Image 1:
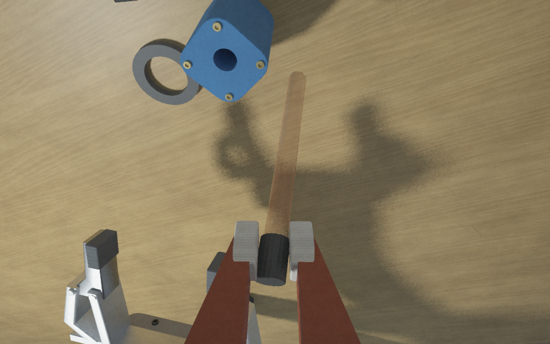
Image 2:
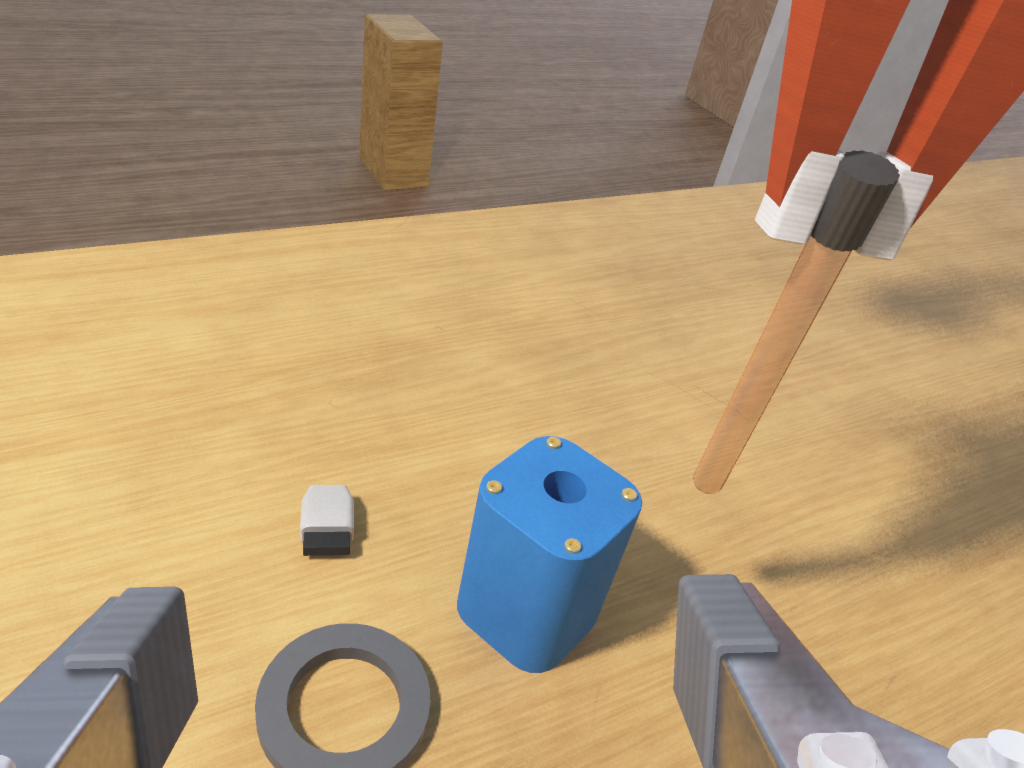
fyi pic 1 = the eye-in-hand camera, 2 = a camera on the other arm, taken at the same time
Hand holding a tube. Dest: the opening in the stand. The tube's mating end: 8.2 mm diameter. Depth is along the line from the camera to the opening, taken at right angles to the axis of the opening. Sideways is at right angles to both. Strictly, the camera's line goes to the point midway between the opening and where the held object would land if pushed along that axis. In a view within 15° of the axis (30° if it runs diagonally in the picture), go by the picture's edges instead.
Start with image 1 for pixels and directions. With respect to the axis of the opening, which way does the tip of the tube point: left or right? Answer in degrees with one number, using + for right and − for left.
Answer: 2
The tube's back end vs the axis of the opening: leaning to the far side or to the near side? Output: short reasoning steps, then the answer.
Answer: If it were straight, the tube would be seen about 29° from end-on
It's seen about 39° from end-on
Its back end leans 39 - 29 = 10° to the far side, so its tip points to the near side
So: Far side
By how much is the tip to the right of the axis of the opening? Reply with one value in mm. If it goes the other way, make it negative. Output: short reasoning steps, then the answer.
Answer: Tip at (297, 77), opening at (225, 60)
Gap along the axis ≈ 9.2 mm
Pushed straight in, it lands at (297, 68)
Its miss has a component of 73.0 px right
Scale that way ≈ 2.0 px/mm
Offset = 73.0 / 2.0 = 36.5 mm
So: 36.5
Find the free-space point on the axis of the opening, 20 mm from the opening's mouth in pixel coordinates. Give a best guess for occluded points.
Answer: (217, 80)
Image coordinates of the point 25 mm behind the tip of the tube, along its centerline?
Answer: (292, 114)
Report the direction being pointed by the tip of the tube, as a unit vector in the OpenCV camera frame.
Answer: [0.13, -0.83, 0.55]
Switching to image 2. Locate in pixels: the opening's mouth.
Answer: (565, 486)
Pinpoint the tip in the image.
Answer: (707, 482)
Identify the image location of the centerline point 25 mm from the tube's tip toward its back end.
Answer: (736, 425)
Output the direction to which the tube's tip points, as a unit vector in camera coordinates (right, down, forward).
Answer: [-0.08, 0.63, 0.77]
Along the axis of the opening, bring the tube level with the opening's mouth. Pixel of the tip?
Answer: (696, 505)
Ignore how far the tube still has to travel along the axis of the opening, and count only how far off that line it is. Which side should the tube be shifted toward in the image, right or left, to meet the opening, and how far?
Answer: Left, 34.6 mm
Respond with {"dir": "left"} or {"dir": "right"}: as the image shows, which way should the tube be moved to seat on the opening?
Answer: {"dir": "left"}
